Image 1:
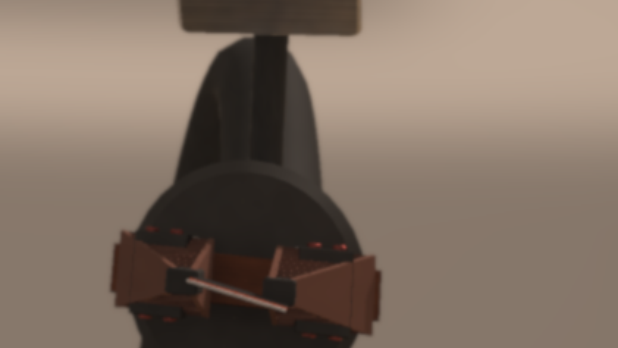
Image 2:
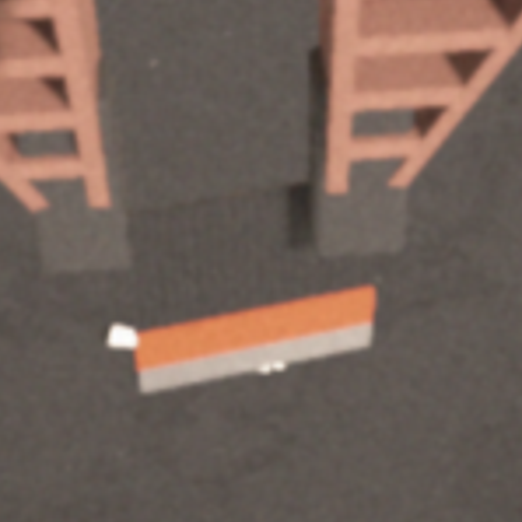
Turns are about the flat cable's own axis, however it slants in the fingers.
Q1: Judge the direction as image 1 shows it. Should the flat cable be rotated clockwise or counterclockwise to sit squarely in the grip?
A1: Counterclockwise
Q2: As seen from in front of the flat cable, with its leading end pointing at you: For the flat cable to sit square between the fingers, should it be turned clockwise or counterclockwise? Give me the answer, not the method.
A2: Counterclockwise
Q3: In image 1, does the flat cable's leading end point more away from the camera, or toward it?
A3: Toward
